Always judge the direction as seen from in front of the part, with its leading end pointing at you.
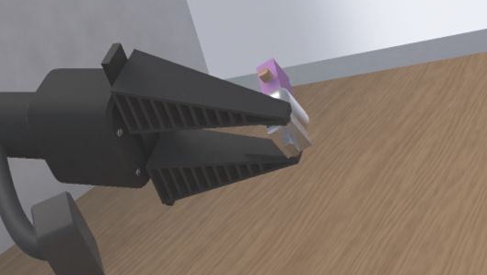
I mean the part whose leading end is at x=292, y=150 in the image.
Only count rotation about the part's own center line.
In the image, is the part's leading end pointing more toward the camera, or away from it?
toward
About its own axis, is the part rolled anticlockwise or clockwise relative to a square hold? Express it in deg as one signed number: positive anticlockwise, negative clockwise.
18.3
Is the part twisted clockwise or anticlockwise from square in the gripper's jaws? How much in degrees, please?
18.3° anticlockwise
